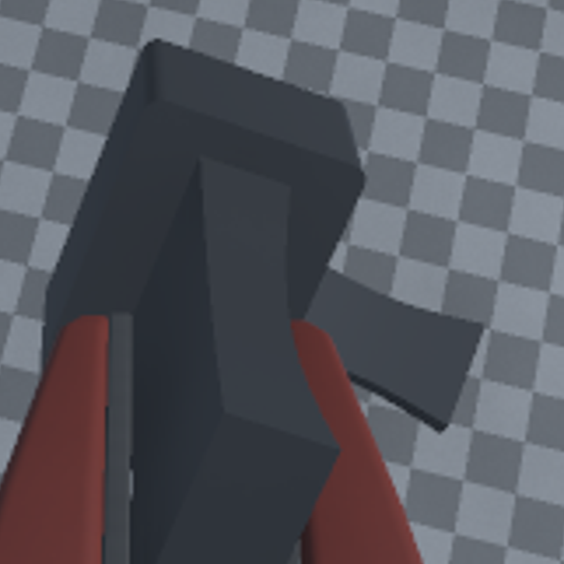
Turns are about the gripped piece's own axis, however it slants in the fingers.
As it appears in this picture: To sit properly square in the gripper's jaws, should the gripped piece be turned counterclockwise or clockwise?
Counterclockwise
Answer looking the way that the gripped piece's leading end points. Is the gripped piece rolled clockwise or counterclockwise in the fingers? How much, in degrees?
19 deg clockwise
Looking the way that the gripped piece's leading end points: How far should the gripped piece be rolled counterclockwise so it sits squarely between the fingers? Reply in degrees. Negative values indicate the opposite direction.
19
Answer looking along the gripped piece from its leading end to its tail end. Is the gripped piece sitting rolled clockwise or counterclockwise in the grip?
Counterclockwise
